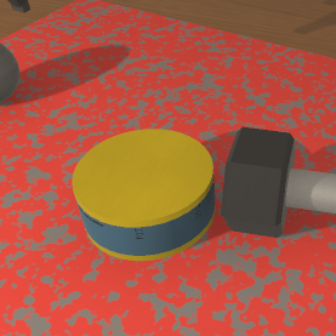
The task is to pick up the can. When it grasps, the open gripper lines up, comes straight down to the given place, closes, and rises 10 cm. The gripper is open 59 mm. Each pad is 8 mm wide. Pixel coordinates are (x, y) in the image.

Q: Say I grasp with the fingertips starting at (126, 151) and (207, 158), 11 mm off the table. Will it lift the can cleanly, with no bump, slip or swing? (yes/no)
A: no
